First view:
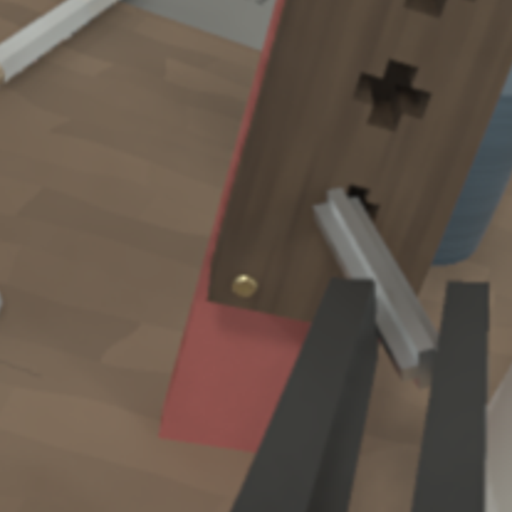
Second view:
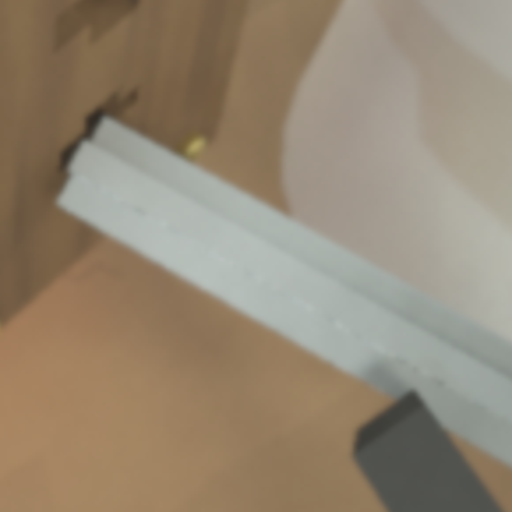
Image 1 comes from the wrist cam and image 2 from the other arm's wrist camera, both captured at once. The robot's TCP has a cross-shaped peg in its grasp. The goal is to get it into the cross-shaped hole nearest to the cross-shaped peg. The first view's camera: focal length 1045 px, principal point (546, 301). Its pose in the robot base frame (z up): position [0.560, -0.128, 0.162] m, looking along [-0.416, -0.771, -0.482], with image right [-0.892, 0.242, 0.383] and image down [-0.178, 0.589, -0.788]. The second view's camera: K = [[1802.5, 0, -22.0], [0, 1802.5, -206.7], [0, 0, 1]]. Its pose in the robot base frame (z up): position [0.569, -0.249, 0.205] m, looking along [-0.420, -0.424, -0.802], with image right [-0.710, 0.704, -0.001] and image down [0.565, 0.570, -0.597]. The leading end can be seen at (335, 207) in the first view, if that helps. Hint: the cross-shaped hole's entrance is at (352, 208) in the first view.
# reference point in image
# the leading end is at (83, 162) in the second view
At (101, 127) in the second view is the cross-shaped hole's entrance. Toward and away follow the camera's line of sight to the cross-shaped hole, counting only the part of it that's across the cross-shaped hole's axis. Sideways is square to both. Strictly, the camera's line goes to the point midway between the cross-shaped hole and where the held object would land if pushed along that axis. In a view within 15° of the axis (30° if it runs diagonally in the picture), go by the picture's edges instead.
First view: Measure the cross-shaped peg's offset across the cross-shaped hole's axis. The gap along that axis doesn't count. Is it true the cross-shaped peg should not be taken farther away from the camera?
No

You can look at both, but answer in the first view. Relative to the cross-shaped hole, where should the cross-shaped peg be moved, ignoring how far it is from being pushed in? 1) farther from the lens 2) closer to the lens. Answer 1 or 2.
1

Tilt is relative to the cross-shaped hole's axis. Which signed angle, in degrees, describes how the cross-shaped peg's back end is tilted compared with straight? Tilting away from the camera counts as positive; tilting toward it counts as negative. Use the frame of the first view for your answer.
+4.6°

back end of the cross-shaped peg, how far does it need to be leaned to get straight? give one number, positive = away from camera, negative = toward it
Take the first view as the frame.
-4.6°

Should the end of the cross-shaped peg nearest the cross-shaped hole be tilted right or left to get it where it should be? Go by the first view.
right

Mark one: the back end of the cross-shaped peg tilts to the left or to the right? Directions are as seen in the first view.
right

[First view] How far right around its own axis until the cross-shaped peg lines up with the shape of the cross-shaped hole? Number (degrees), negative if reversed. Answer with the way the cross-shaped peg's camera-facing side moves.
20.3

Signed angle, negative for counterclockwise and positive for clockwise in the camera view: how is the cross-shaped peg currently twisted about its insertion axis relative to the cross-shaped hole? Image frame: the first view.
-20.3°

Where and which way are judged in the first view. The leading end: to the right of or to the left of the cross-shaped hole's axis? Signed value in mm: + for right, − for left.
-2.9
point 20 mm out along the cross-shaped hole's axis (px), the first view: (359, 271)
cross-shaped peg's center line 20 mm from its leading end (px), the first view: (373, 274)
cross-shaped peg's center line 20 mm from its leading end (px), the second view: (311, 291)
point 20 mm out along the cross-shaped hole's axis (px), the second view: (286, 307)
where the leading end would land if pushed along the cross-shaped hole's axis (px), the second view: (72, 151)
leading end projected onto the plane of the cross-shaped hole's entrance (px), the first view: (335, 204)
